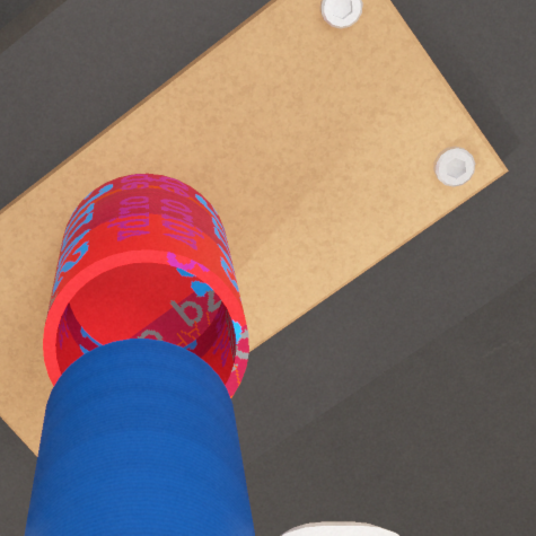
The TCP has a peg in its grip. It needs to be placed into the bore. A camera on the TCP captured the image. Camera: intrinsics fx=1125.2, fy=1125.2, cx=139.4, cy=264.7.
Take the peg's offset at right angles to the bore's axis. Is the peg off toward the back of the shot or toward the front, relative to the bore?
Toward the back
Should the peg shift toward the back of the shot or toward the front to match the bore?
Toward the front
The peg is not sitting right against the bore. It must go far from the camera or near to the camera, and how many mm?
Near to the camera, by 3.4 mm.
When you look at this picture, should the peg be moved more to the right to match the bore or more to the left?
right
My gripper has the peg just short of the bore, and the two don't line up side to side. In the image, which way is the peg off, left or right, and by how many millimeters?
Left, 0.7 mm
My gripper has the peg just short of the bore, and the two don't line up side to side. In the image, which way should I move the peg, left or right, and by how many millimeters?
Right, 0.7 mm
